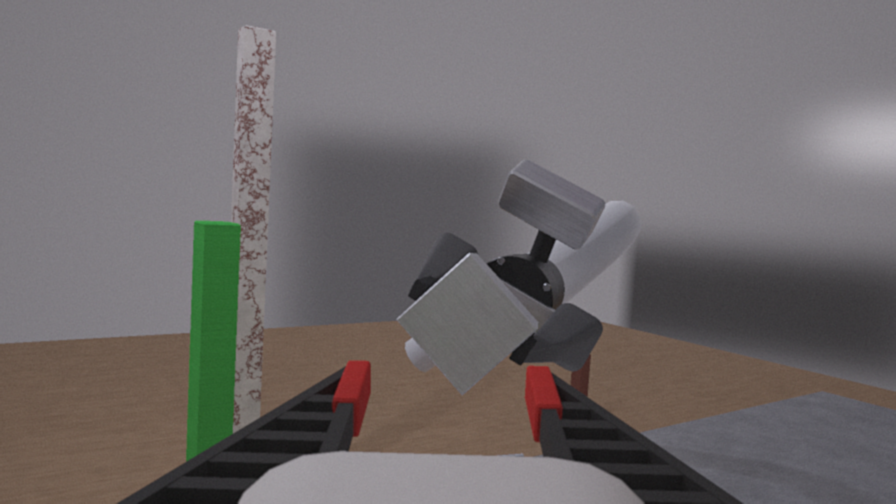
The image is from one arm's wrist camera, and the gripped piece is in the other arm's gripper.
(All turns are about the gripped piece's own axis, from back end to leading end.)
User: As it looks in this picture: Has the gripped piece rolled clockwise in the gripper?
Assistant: yes

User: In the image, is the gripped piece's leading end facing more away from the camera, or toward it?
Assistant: toward

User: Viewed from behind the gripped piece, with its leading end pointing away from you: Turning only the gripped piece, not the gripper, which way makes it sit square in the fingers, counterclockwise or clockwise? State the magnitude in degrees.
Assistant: clockwise, 18°

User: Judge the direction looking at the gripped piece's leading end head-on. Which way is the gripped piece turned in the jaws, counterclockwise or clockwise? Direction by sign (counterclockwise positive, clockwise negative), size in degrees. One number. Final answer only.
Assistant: -18

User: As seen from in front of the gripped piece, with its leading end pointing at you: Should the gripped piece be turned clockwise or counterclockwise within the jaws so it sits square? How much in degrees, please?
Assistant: counterclockwise, 18°
